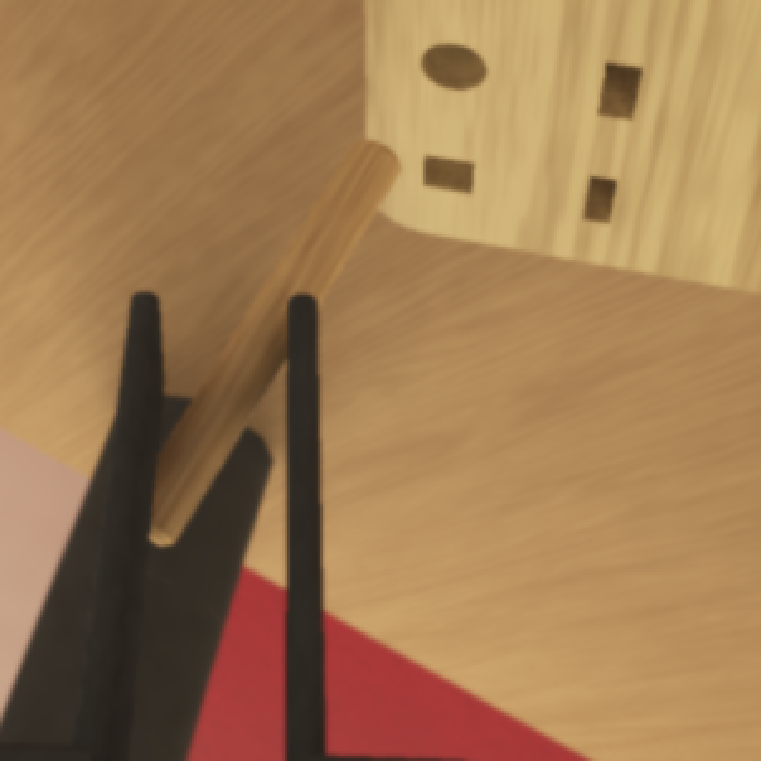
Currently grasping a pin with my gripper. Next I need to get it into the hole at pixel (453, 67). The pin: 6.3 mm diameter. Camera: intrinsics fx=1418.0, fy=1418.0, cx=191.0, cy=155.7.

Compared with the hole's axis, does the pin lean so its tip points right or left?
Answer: right
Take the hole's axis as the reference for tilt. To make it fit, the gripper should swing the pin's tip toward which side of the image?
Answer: Left
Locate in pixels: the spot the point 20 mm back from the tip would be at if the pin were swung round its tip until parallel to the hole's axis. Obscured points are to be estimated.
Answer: (340, 289)
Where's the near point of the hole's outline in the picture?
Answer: (460, 45)
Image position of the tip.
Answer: (381, 151)
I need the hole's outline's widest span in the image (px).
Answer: 68
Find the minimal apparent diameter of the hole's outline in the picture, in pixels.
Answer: 45
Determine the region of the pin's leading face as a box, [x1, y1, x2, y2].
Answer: [364, 139, 398, 163]
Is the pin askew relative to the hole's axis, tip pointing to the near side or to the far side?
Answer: near side
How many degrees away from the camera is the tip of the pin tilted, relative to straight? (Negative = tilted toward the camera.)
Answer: -16.0°
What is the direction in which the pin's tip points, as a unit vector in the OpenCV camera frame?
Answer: [0.53, -0.79, 0.30]
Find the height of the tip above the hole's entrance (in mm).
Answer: 11.2
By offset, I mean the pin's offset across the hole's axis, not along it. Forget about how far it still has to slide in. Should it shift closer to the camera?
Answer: Yes
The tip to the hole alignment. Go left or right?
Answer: right
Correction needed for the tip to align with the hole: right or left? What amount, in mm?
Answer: 5.4 mm right
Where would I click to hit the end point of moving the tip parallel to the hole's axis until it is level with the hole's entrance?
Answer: (401, 82)
